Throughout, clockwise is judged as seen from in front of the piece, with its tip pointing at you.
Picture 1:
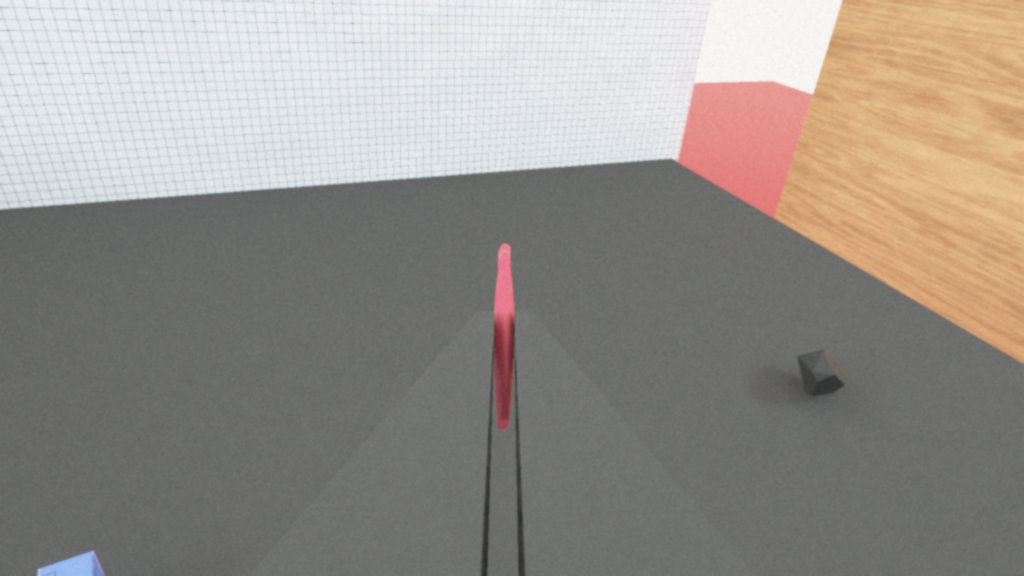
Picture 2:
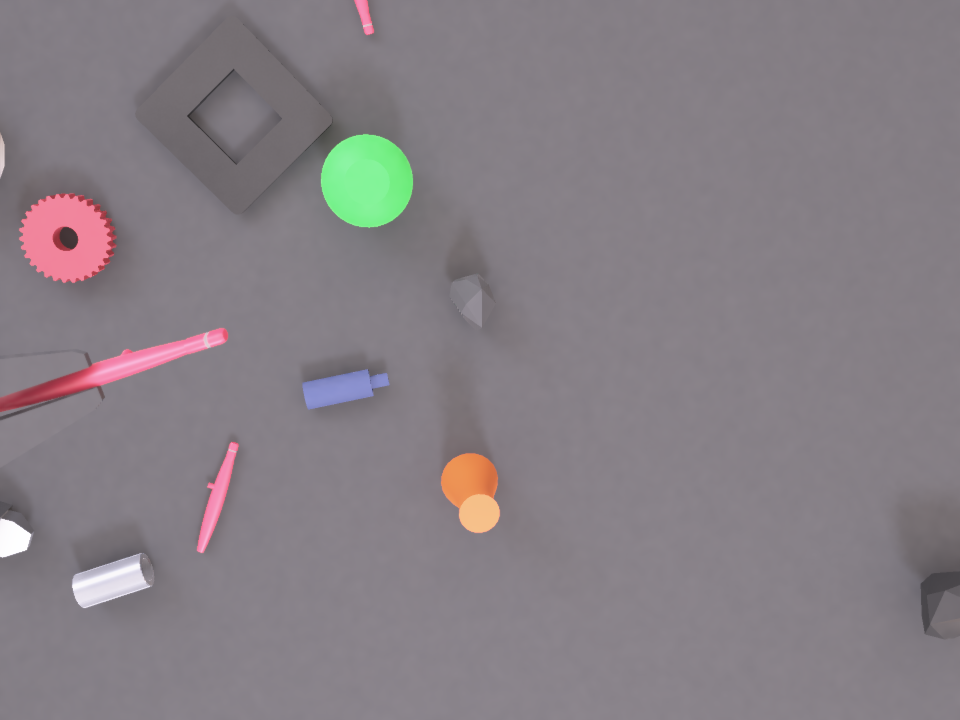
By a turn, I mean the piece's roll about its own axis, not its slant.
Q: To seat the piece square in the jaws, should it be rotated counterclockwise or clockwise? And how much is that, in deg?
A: clockwise, 17 degrees
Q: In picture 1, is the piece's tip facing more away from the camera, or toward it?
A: away
